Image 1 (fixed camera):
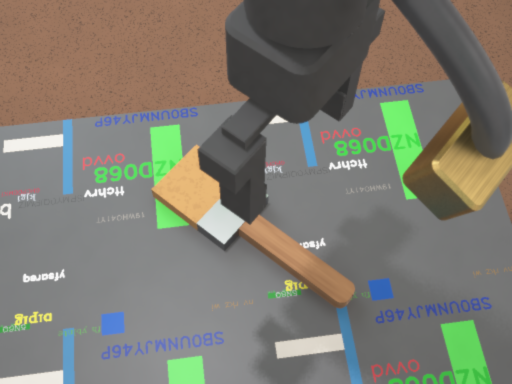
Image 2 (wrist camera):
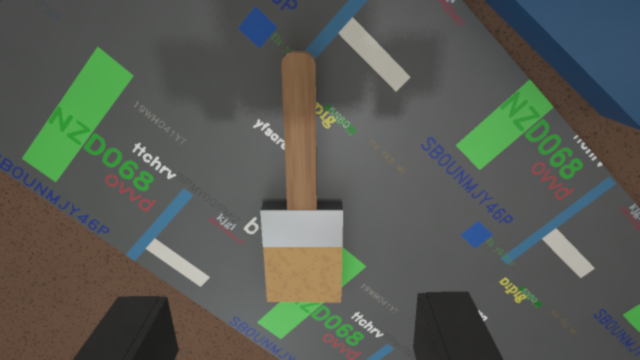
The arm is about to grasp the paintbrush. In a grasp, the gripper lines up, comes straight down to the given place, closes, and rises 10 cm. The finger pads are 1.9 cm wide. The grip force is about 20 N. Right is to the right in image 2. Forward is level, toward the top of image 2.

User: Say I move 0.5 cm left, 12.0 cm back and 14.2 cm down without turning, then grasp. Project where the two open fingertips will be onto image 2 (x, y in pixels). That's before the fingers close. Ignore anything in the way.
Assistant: [259, 311] and [350, 309]

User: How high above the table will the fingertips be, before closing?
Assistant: 0.3 cm

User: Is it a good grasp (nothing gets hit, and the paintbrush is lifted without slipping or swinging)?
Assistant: No.

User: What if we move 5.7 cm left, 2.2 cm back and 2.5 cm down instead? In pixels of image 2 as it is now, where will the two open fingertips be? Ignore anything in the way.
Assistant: [46, 319] and [231, 316]

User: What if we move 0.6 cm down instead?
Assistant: [181, 308] and [410, 305]

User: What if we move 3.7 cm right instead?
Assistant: [308, 324] and [551, 321]
